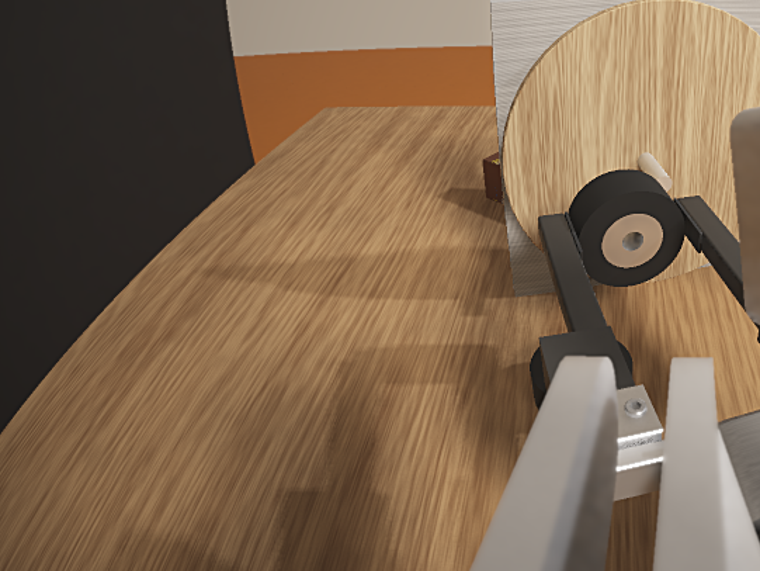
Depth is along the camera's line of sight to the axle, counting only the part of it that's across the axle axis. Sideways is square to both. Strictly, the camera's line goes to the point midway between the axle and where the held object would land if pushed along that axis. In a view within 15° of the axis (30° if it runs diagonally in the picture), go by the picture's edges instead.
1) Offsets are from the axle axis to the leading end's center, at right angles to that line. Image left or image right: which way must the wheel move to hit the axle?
Image right
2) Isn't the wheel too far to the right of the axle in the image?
No
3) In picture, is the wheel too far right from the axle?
No
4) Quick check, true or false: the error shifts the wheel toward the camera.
True
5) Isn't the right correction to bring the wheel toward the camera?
No
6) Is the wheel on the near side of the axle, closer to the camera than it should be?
Yes
